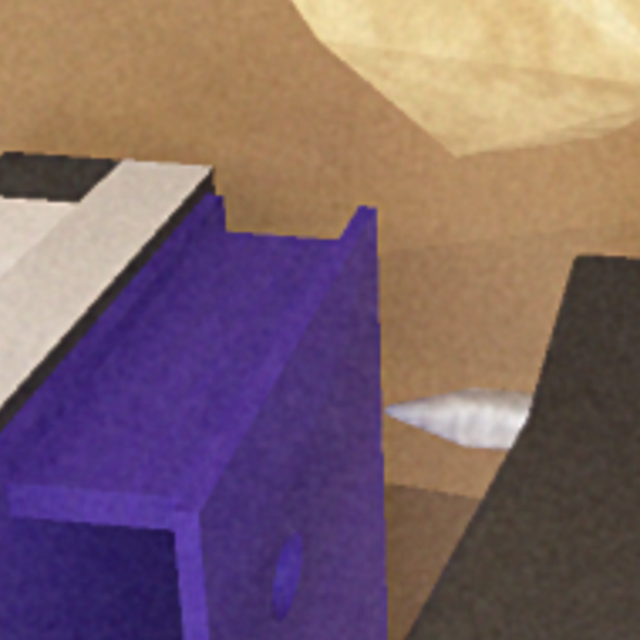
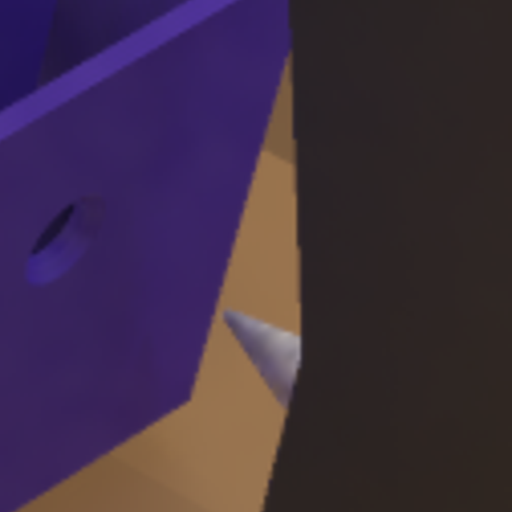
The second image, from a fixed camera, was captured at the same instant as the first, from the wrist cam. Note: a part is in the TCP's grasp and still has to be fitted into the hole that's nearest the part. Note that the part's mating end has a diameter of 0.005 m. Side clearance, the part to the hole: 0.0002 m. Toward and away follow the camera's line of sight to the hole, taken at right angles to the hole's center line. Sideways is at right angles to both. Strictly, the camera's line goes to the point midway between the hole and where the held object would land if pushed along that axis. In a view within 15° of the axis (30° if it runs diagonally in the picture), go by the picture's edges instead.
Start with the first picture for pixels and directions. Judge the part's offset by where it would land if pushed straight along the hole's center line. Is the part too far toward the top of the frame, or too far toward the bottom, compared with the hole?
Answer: Too far toward the top
